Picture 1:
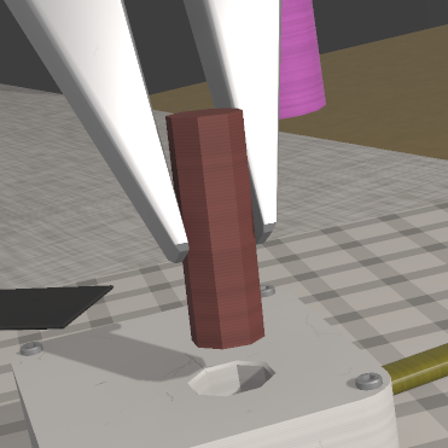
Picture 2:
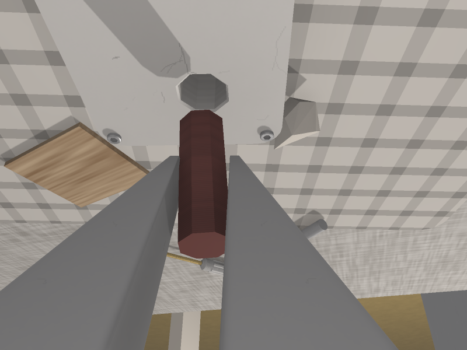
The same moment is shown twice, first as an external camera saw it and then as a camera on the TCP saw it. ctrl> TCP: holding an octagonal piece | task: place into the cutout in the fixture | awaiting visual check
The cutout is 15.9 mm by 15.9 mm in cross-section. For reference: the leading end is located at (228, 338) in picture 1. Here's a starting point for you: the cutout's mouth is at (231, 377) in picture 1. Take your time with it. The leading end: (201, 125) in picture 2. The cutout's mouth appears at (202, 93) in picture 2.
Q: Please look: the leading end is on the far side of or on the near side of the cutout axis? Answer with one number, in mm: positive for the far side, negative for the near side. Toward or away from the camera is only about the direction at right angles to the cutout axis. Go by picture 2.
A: 4.3
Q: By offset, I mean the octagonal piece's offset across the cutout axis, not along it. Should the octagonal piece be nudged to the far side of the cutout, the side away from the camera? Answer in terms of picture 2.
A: No
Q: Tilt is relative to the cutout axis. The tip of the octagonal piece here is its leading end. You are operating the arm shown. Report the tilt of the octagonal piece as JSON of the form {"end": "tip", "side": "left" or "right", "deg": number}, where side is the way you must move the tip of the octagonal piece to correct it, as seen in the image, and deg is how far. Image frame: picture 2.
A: {"end": "tip", "side": "right", "deg": 4.0}
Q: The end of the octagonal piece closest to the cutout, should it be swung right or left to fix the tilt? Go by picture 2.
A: It should be swung right.
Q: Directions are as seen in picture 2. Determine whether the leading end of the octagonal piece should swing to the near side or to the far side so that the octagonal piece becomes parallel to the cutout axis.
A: near side
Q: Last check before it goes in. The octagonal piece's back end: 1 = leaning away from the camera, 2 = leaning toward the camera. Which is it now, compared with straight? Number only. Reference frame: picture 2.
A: 2
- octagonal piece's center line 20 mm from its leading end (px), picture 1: (217, 240)
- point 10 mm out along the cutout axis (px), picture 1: (223, 333)
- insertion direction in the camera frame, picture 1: [0.14, 0.92, 0.37]
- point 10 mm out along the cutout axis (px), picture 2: (201, 115)
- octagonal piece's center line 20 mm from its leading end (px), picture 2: (203, 172)
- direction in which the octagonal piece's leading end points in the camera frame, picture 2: [-0.08, -0.79, 0.61]
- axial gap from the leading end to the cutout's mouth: 10.3 mm
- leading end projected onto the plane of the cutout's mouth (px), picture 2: (203, 103)
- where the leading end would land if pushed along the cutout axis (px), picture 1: (236, 385)
